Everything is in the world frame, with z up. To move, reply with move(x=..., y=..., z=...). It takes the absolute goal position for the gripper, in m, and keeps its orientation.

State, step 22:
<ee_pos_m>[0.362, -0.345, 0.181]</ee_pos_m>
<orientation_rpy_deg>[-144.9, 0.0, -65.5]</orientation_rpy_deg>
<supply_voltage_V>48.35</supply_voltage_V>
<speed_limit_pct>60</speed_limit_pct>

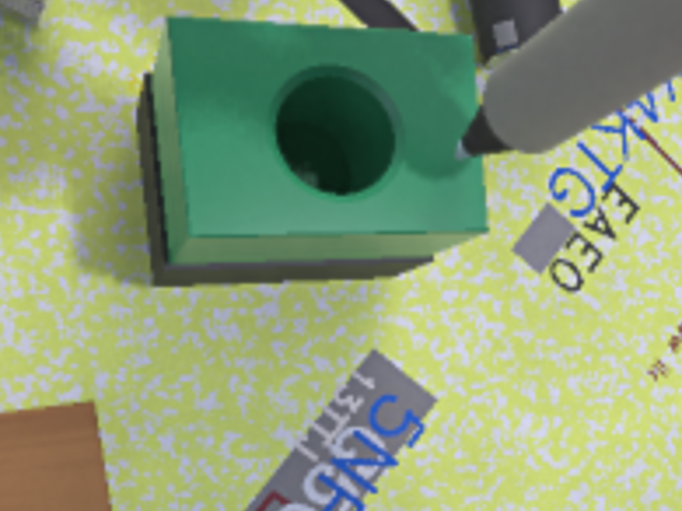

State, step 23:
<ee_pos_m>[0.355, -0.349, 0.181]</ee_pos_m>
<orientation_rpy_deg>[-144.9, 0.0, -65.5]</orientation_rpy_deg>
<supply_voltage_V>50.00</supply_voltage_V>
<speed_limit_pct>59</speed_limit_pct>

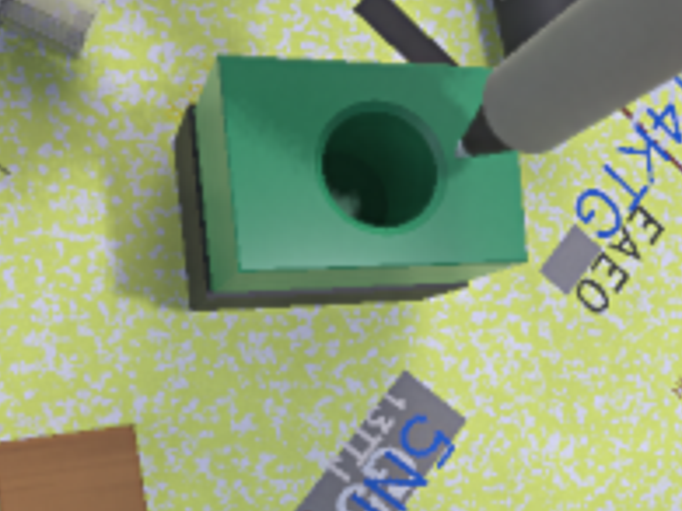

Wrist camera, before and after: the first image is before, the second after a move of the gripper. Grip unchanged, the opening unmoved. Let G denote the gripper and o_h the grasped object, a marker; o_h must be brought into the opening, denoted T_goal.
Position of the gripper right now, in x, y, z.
[0.355, -0.349, 0.181]
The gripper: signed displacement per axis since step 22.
[-0.007, -0.004, 0.000]
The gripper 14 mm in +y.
move(x=0.355, y=-0.335, z=0.181)
